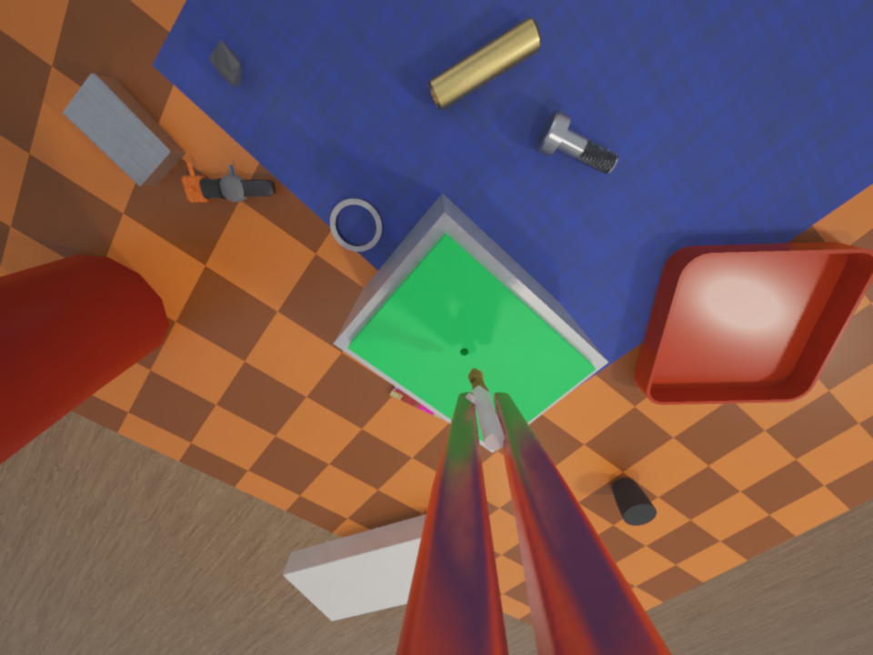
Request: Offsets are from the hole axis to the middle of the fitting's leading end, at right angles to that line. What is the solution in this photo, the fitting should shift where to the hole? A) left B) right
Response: A

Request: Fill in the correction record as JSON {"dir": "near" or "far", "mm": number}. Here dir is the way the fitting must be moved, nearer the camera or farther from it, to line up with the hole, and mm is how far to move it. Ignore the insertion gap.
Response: {"dir": "near", "mm": 4.5}

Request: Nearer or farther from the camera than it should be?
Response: farther

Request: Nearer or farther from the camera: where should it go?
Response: nearer

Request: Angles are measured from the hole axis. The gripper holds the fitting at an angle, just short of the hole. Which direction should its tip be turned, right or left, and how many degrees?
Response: Right, 4 degrees
